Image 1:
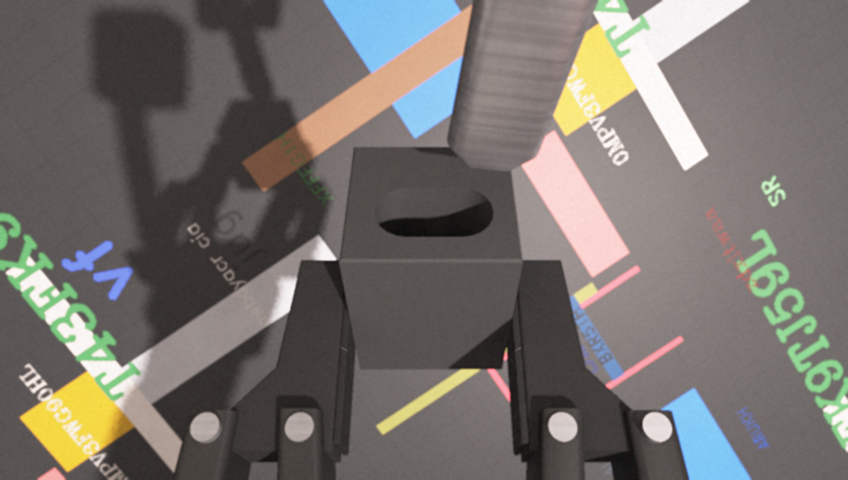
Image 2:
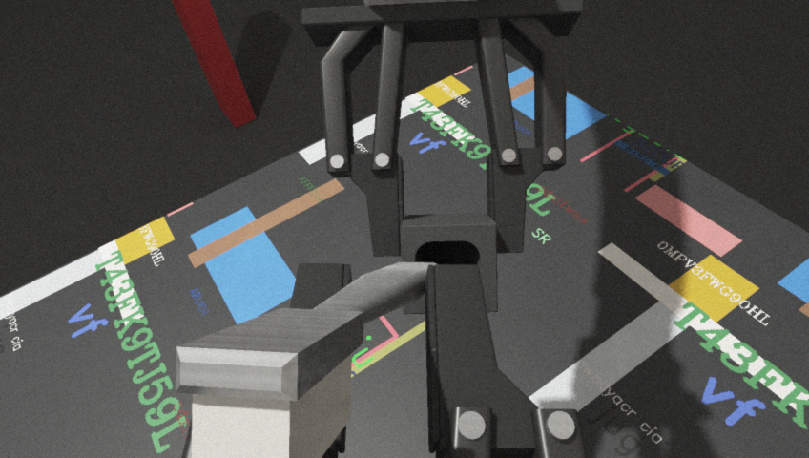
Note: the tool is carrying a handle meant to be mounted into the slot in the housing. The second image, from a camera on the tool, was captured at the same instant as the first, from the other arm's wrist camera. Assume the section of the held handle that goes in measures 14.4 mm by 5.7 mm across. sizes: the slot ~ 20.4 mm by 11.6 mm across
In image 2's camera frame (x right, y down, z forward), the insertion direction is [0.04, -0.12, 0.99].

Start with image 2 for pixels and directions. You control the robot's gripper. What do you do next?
Swing the handle's rear end 6 degrees right and 7 degrees down in the image, pivoting on its leading end. Turn it 2 degrees counterclockwise, as seen from its rear end. Shift the handle 9 mm right. Then slide it straight in.
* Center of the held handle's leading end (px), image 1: (488, 161)
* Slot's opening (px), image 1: (434, 211)
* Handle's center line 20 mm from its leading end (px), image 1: (517, 61)
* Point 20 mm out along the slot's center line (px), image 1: (434, 117)
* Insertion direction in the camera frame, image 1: [0.00, 0.64, 0.77]
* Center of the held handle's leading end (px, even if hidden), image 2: (418, 271)
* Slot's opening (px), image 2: (447, 259)
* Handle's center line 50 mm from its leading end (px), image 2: (385, 289)
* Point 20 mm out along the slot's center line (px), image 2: (449, 272)
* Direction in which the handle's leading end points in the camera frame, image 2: [0.15, 0.00, 0.99]
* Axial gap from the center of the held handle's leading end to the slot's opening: 10 mm
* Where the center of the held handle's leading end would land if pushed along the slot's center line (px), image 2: (419, 264)
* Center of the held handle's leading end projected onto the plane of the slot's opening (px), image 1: (483, 205)
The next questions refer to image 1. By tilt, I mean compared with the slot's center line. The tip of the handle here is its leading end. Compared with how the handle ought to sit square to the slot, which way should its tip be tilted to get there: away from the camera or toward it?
Toward it
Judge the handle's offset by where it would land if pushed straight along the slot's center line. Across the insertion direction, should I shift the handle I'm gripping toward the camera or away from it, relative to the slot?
I should shift it toward the camera.
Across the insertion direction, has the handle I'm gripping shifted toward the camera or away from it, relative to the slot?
It has shifted away from the camera.
